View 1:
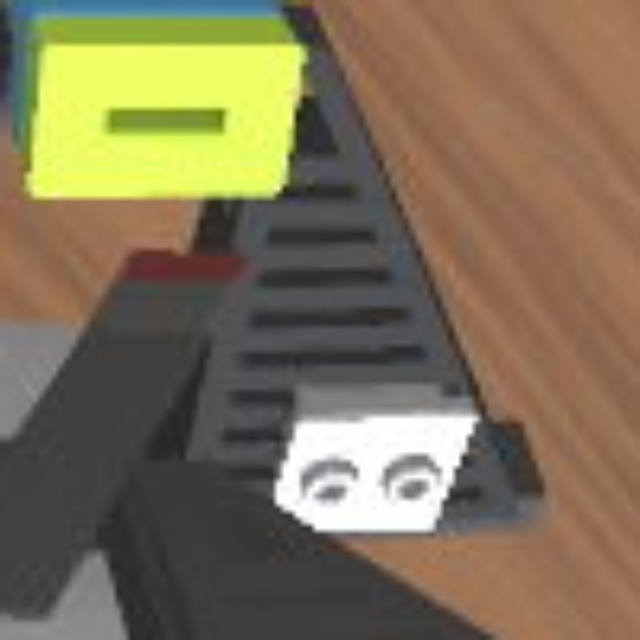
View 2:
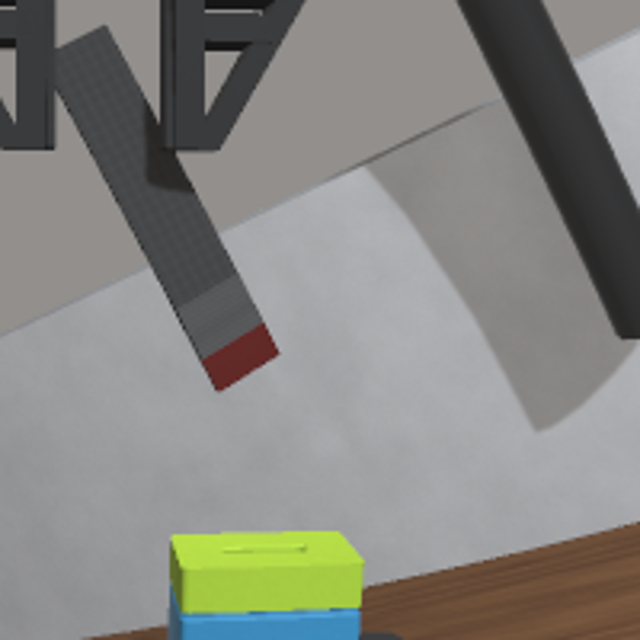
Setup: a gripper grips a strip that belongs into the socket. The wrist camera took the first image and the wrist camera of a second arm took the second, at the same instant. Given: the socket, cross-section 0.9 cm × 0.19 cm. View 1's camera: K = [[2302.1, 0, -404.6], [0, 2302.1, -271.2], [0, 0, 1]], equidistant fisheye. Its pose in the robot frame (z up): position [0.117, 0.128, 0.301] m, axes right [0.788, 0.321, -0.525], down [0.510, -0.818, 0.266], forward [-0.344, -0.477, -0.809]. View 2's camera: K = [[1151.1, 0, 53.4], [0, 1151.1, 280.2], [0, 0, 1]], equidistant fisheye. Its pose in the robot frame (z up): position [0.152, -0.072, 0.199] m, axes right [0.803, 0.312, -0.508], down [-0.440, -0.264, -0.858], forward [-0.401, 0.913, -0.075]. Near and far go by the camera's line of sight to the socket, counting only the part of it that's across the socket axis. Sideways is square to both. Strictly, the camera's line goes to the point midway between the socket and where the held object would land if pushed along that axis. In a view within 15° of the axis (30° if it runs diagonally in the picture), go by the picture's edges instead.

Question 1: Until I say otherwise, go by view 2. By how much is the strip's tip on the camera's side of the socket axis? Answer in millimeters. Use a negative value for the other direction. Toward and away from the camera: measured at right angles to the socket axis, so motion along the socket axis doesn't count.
+0.5

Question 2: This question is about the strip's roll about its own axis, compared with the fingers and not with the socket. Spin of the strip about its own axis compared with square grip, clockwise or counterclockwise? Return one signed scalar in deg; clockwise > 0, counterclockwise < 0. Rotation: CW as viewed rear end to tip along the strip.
-15

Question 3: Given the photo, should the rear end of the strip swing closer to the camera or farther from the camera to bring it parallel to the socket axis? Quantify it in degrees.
Farther, 7°

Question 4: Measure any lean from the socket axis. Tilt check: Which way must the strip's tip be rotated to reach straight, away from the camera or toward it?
The tip must be rotated 7° toward the camera.

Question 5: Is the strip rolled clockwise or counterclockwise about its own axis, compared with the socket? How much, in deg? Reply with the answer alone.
Counterclockwise, 15°

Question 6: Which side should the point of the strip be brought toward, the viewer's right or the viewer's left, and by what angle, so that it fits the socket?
The viewer's left, 27°

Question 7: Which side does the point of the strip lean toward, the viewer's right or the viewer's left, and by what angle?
The viewer's right, 27°

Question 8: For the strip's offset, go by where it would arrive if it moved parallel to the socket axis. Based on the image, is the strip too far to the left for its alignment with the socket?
Yes

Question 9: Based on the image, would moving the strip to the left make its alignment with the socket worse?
Yes

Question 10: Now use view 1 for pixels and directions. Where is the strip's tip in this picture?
[190, 257]

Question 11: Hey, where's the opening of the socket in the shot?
[166, 121]

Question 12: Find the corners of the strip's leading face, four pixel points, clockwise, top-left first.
[132, 250], [247, 251], [249, 264], [134, 263]

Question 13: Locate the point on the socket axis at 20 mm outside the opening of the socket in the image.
[226, 258]

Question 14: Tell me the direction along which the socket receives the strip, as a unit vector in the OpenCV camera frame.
[0.02, -0.30, 0.95]

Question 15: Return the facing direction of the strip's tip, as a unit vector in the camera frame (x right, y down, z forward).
[0.49, -0.28, 0.82]

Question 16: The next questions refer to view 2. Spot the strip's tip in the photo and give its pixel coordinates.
[248, 373]

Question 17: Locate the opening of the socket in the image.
[264, 549]

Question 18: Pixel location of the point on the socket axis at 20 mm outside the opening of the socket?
[270, 370]

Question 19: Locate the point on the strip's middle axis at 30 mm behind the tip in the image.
[117, 122]

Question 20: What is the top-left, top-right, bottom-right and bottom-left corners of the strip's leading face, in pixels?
[216, 392], [276, 354], [280, 354], [219, 392]

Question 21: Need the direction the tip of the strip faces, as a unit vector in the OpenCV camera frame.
[0.47, 0.88, 0.09]

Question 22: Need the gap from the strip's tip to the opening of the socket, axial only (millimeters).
19.7 mm

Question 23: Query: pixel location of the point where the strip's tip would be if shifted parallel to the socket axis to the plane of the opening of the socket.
[243, 549]

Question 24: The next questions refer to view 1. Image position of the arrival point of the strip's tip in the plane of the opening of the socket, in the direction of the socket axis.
[134, 122]
